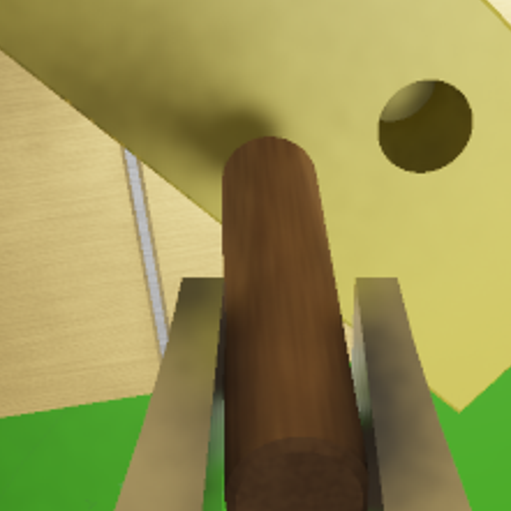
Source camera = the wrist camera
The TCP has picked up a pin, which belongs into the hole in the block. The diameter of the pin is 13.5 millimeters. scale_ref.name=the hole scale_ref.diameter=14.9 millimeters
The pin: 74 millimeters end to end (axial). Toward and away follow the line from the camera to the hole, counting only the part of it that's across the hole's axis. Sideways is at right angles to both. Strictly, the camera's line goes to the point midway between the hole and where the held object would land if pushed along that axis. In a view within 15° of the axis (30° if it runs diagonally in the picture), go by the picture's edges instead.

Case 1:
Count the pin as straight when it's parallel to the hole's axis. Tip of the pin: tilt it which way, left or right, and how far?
5° to the left

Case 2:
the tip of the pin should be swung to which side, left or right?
left

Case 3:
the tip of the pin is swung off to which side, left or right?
right

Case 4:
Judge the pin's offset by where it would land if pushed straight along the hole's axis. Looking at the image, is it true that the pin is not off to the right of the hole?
Yes

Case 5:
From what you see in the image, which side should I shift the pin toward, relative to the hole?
The right

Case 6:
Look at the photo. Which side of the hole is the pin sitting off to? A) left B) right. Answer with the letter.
A
